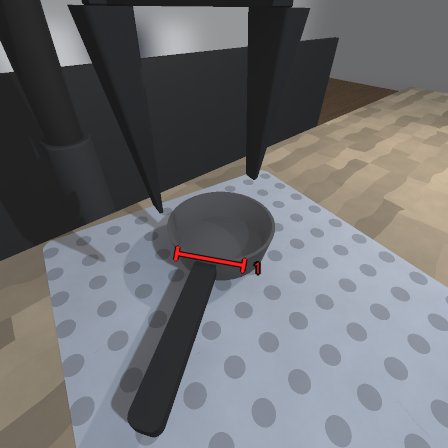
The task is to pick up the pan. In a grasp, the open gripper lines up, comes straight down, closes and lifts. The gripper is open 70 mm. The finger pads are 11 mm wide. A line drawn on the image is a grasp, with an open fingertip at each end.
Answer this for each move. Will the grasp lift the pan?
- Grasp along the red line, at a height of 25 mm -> No.
